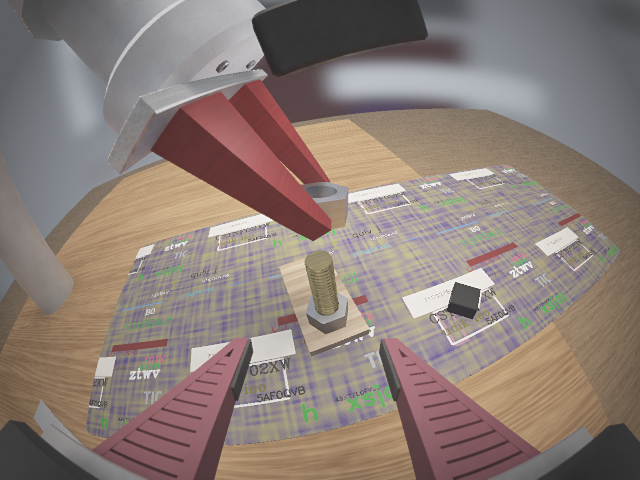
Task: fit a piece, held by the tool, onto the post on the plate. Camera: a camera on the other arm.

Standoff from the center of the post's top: 26.7 mm
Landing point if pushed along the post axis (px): [326, 258]
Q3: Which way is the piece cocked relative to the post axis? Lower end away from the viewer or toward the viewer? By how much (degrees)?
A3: Toward, 7.3°
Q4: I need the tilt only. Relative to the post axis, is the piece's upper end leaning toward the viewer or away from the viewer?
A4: Away
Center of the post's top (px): [318, 259]
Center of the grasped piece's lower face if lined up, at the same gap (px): [310, 218]
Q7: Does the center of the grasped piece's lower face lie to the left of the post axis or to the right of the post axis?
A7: Right
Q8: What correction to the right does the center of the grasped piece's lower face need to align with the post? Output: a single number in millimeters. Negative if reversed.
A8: -4.3
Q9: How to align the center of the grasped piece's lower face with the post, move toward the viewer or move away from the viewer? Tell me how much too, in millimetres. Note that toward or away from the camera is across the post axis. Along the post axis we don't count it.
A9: Away, 0.7 mm
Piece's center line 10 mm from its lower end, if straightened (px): [316, 200]
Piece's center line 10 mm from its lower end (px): [319, 198]
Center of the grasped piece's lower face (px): [319, 218]
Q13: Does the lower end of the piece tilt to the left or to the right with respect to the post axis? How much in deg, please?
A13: Left, 6.5°
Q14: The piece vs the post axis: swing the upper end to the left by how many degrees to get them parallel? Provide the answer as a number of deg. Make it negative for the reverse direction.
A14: 6.5
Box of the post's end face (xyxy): [305, 250, 331, 268]
